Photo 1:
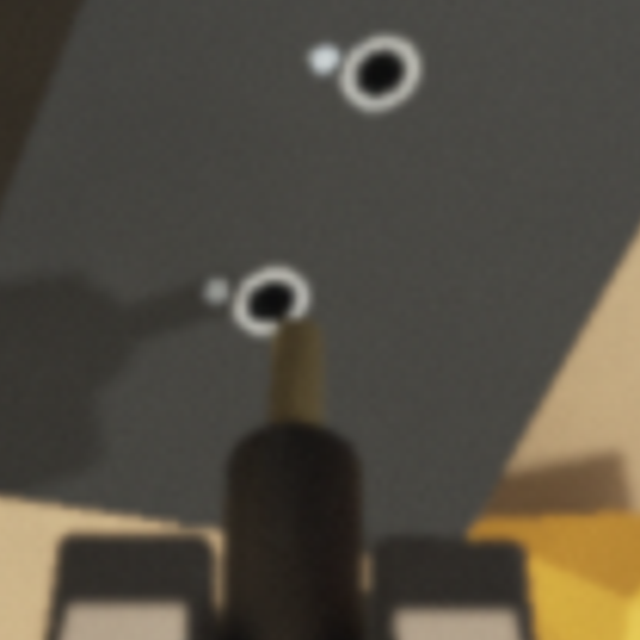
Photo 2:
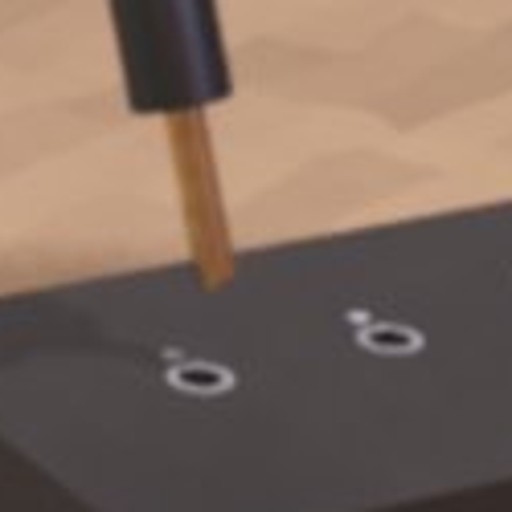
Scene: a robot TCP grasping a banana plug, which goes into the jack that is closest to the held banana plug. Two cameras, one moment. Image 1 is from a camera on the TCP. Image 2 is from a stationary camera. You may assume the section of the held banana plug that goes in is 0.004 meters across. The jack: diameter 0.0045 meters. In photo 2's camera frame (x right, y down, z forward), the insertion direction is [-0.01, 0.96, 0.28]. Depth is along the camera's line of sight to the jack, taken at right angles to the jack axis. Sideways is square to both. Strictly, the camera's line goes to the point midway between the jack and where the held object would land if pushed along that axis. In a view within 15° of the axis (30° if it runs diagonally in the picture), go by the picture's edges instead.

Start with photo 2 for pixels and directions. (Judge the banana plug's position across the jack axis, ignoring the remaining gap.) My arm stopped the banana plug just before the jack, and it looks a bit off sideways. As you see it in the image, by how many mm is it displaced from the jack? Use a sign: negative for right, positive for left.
-1 mm

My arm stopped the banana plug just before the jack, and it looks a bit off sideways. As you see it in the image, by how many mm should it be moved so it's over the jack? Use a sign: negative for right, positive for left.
+1 mm

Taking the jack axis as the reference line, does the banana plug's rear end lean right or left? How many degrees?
14° left

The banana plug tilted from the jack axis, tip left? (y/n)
no

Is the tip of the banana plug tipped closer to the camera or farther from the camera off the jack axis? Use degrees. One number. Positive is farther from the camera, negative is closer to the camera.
-9

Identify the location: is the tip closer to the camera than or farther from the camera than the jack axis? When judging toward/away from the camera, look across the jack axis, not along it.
farther

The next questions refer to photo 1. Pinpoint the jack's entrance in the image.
(270, 301)

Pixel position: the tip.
(296, 332)

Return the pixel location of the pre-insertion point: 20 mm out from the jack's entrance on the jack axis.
(342, 445)

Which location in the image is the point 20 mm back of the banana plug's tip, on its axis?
(293, 493)

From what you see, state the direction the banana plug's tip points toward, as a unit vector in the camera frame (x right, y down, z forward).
[0.00, -0.73, 0.68]

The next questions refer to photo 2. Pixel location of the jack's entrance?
(200, 378)

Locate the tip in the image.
(218, 284)

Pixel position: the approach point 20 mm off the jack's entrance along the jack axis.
(211, 182)

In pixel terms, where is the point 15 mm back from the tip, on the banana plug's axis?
(187, 132)

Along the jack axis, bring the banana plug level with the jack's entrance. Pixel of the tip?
(213, 368)

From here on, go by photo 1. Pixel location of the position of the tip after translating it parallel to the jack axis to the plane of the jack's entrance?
(267, 274)

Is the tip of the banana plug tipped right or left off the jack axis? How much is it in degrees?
15° right

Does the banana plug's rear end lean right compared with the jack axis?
no
